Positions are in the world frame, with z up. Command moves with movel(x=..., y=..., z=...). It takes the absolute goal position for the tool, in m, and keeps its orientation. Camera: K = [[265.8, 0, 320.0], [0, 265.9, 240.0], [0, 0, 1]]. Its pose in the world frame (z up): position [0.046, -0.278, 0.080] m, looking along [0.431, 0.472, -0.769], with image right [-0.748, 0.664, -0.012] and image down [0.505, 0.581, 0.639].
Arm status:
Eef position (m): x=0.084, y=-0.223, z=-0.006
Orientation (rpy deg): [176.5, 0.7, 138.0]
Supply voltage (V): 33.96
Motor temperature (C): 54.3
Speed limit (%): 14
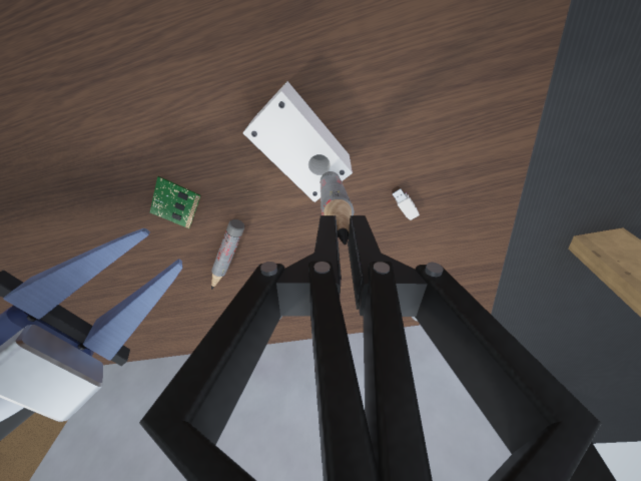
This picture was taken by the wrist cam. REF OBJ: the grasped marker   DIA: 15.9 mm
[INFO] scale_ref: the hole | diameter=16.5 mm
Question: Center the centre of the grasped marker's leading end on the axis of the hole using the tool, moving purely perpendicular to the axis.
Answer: movel(x=0.083, y=-0.237, z=-0.006)
